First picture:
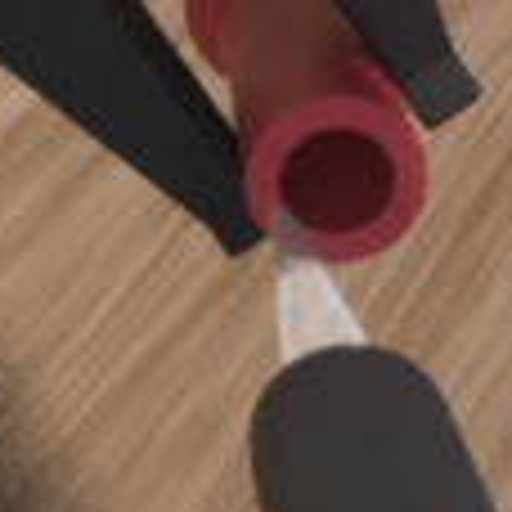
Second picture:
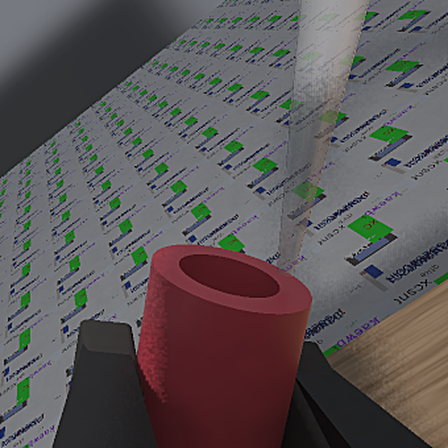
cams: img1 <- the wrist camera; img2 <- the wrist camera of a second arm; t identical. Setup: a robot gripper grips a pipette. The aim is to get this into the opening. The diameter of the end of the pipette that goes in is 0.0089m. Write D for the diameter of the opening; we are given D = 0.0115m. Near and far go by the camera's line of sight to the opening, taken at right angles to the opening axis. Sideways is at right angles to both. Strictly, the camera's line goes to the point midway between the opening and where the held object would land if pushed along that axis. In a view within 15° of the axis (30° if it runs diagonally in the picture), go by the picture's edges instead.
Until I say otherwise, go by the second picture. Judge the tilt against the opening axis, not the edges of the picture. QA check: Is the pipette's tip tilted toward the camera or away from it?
The tip is tilted 6° away from the camera.
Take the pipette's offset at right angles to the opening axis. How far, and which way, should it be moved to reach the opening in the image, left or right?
6 mm left
